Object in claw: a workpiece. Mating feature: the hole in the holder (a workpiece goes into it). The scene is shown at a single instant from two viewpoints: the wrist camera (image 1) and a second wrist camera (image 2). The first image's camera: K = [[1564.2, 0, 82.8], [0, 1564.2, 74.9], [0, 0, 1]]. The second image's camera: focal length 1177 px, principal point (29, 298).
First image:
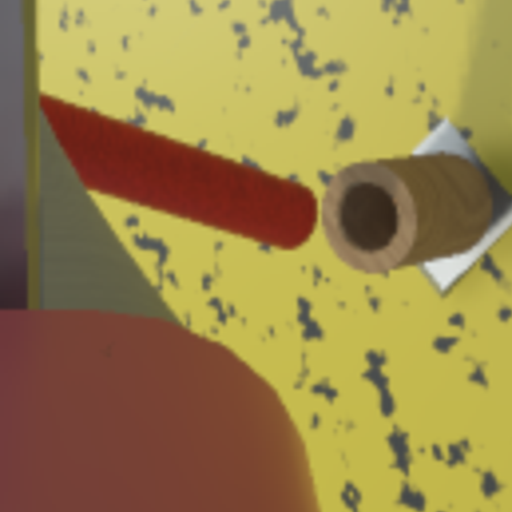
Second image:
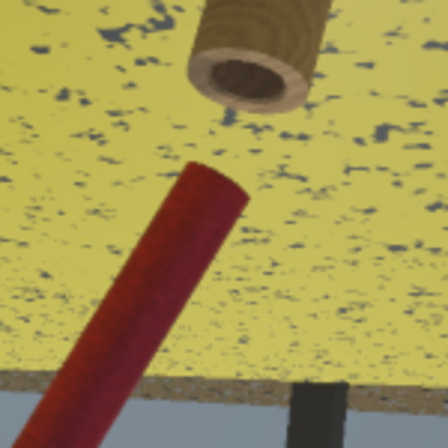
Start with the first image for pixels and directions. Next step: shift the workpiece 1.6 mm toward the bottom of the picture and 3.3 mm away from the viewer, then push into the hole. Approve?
Not yet. That move goes the wrong way. Tilt the workpiece's rear end 18° toward the bottom of the picture and 2° toward the viewer, pivoting on its tip. Shift the workpiece 1.6 mm toward the bottom of the picture and 3.3 mm toward the viewer. Then slide it straight in.

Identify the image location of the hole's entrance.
(367, 217)

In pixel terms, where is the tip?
(291, 216)

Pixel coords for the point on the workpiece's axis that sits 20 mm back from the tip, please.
(175, 178)

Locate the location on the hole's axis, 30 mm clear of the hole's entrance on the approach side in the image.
(213, 244)

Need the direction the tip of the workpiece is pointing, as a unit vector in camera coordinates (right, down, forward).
[0.73, 0.27, 0.62]

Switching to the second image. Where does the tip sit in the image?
(218, 181)

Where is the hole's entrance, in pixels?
(246, 82)

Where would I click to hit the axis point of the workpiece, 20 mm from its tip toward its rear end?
(124, 333)

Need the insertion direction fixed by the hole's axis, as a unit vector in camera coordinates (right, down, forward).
[0.29, -0.92, 0.28]

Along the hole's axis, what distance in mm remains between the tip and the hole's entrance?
10.7 mm

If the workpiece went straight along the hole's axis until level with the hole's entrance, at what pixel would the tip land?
(240, 98)

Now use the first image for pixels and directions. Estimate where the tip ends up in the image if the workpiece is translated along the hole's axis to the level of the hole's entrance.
(342, 208)
